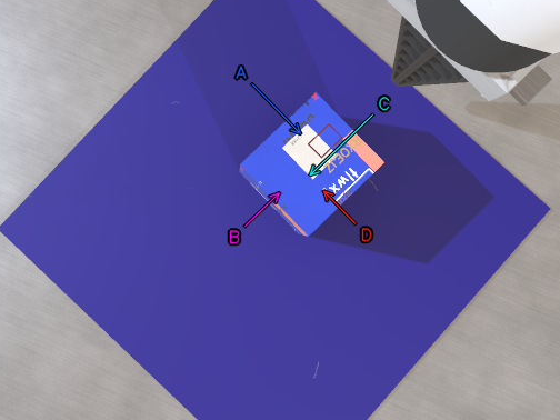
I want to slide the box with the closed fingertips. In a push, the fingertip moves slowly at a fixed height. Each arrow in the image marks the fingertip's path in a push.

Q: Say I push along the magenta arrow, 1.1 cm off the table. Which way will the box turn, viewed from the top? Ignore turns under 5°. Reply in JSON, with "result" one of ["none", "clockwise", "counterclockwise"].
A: {"result": "none"}
